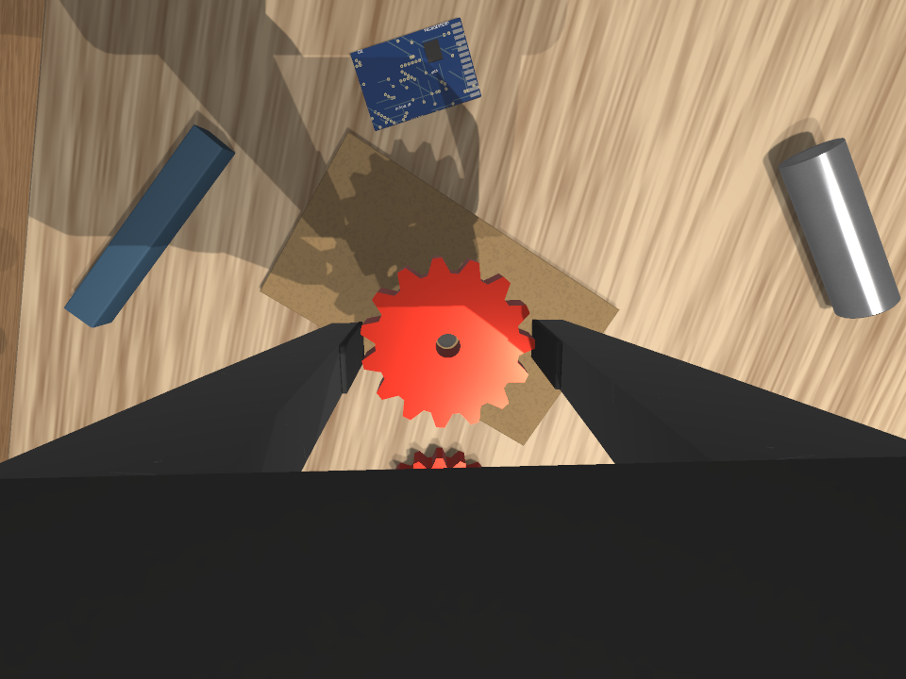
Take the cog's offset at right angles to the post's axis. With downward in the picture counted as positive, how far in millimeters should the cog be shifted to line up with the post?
+1 mm

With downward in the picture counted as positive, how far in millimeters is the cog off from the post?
-1 mm

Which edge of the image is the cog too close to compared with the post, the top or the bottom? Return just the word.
top
